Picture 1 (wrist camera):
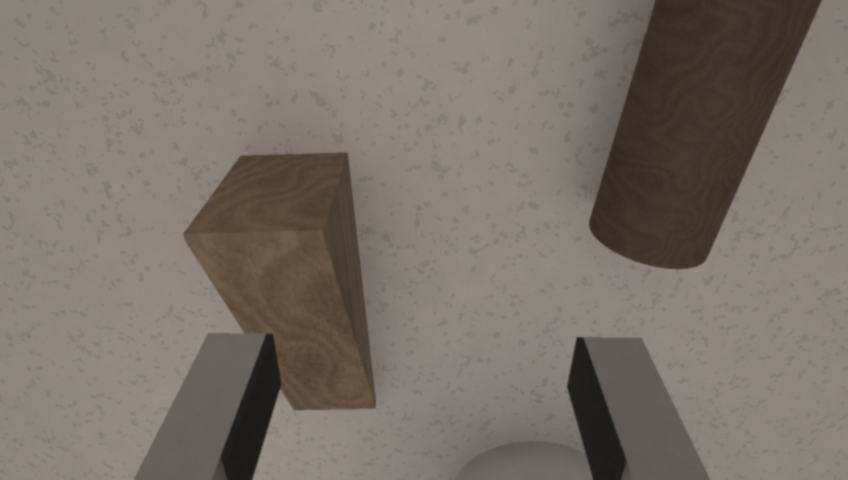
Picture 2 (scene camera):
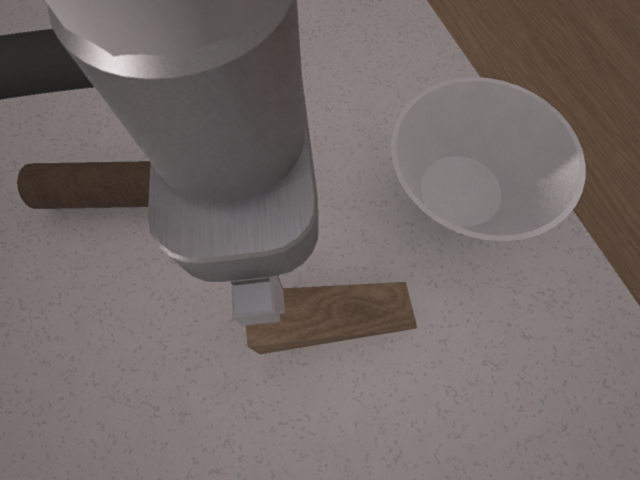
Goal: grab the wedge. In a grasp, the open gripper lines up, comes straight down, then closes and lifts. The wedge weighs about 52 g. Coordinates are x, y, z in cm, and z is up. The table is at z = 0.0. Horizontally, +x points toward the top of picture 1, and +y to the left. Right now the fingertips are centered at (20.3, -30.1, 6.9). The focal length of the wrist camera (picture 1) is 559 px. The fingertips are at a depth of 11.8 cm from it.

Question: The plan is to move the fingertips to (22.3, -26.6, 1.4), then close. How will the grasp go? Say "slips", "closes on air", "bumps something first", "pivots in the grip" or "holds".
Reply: holds

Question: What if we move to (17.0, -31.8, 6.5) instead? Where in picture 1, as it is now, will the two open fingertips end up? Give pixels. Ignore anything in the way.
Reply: (368, 447) and (619, 450)
